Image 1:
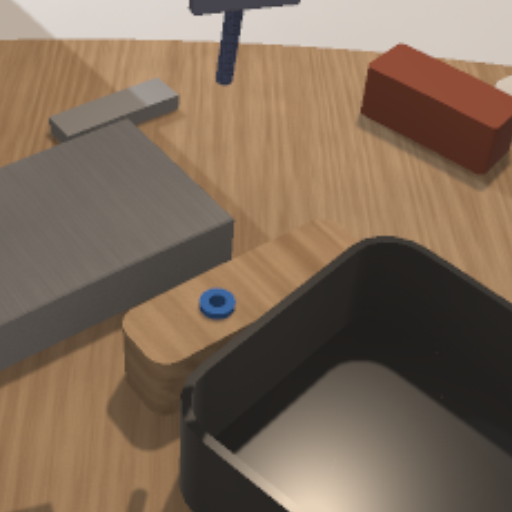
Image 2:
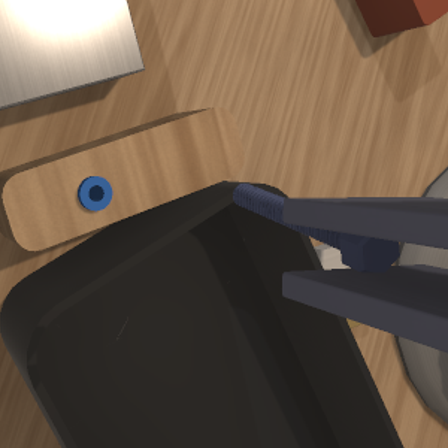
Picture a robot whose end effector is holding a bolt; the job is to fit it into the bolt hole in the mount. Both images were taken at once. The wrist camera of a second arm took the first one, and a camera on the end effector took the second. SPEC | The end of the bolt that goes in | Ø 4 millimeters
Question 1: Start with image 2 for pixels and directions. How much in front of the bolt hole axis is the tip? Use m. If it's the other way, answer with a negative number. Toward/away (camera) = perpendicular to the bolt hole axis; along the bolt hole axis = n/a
0.001

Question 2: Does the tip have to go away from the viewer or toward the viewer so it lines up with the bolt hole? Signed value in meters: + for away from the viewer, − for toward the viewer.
0.001

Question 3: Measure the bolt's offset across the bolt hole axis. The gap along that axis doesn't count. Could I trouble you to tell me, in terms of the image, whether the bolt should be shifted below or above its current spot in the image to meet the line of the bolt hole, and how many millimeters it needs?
Below, 4 mm

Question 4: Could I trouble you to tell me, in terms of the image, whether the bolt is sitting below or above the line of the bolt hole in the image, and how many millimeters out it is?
Above, 4 mm
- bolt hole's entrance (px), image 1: (217, 301)
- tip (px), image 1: (223, 80)
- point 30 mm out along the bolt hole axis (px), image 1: (222, 218)
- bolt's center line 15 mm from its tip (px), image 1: (231, 29)
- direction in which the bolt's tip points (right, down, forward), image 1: [-0.10, 0.43, 0.90]
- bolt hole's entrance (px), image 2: (96, 193)
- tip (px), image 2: (242, 194)
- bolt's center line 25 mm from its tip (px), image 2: (357, 241)
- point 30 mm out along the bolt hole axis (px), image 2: (142, 201)
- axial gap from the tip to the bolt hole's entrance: 0.069 m
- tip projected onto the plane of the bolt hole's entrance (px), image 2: (95, 179)
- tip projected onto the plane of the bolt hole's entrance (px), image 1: (212, 290)

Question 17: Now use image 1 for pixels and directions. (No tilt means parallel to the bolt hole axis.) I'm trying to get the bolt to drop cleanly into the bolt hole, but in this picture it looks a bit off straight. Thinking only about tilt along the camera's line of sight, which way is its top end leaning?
Toward the camera

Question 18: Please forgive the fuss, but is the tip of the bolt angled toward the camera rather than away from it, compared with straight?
No
